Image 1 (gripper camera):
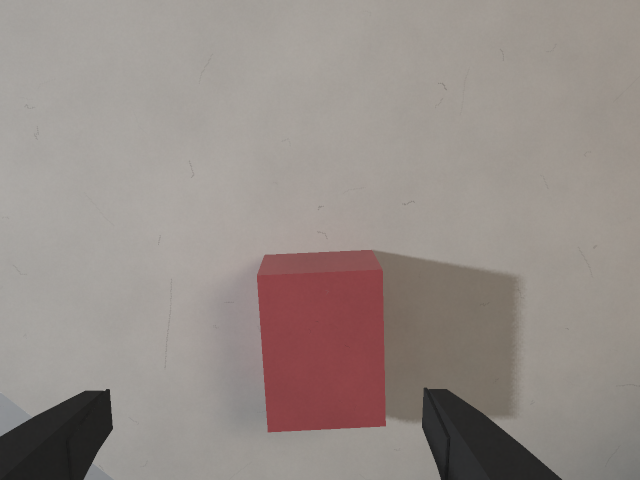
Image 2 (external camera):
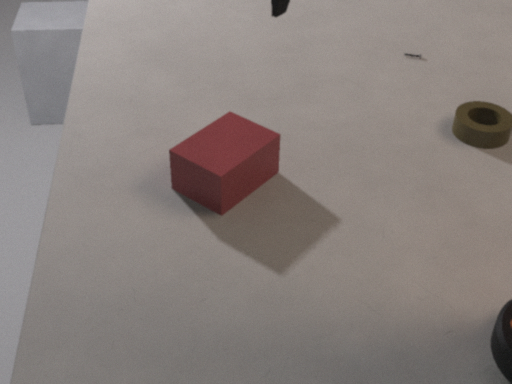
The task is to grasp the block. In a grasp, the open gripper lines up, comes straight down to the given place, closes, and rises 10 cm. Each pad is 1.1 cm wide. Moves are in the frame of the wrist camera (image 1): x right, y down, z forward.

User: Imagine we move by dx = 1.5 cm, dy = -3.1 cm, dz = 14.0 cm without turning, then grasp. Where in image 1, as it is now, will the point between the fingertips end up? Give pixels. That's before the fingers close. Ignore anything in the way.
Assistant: (324, 260)

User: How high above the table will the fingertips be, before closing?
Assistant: 0.8 cm

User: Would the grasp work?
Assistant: Yes.

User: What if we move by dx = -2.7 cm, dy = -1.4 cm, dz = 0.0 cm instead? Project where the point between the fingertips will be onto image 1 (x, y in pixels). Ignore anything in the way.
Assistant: (159, 349)

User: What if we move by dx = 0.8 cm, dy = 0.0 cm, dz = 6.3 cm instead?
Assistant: (307, 352)

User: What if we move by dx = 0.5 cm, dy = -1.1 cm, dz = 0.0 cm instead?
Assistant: (289, 362)

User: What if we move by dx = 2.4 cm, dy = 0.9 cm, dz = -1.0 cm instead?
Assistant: (368, 459)

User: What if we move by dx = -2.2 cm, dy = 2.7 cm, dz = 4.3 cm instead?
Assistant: (212, 447)

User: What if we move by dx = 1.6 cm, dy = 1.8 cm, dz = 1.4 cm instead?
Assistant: (330, 457)

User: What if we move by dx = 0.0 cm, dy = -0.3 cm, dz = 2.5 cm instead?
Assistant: (275, 370)

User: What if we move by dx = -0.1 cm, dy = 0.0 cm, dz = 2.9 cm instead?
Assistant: (274, 376)
